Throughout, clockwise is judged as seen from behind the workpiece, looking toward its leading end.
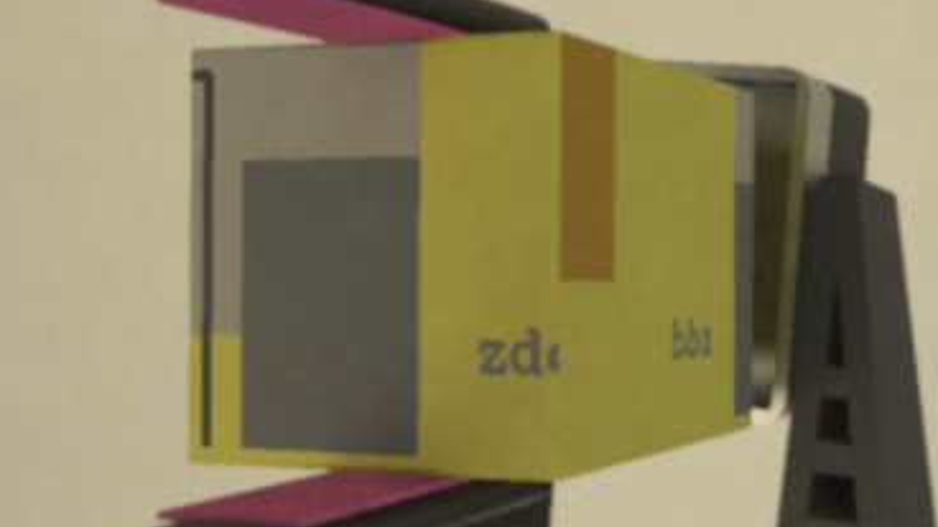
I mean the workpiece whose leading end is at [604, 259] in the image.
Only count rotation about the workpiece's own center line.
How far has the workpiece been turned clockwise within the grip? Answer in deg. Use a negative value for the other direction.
0
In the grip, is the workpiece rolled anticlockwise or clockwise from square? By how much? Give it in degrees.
0°
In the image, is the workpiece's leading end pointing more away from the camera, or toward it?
away
